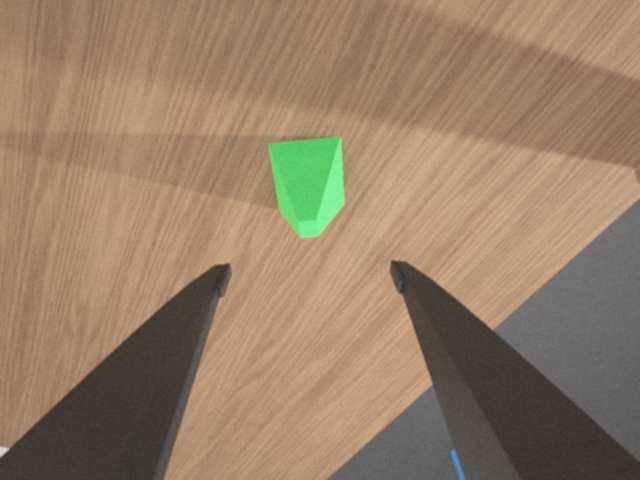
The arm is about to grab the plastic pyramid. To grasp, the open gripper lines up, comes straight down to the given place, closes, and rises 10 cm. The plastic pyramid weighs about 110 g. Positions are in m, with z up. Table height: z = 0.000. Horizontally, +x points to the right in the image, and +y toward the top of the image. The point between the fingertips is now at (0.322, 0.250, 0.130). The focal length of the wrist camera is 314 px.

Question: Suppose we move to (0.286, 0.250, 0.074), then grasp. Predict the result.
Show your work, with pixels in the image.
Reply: Open fingertips: (191, 218) and (311, 216)
Their height above the table: 0.074 m
Way in: a finger hits the plastic pyramid at (315, 236).
Answer: A finger hits the plastic pyramid on the way in.
